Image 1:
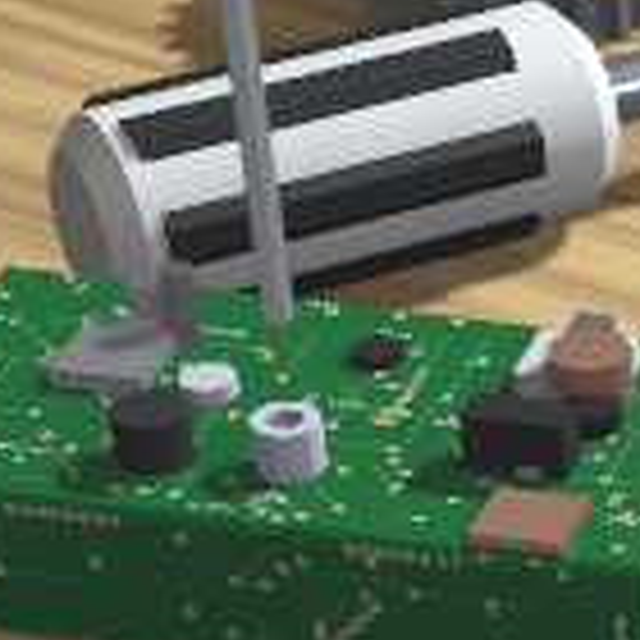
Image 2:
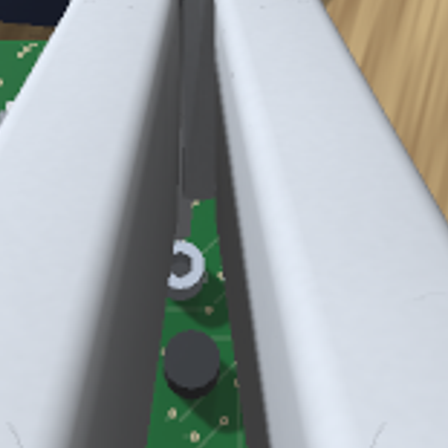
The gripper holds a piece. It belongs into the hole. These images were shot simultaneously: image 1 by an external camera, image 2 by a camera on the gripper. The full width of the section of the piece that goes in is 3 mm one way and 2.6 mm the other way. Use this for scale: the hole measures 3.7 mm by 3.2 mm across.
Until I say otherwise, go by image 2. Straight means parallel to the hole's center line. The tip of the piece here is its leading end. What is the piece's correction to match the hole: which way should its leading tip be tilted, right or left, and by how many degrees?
Right, 2 degrees
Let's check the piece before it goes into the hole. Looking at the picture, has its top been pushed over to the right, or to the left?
Right
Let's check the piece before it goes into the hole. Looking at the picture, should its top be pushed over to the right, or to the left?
Left
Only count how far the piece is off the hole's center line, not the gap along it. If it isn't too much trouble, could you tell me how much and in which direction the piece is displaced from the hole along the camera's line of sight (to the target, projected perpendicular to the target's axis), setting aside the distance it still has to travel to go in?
0.6 mm away from the camera
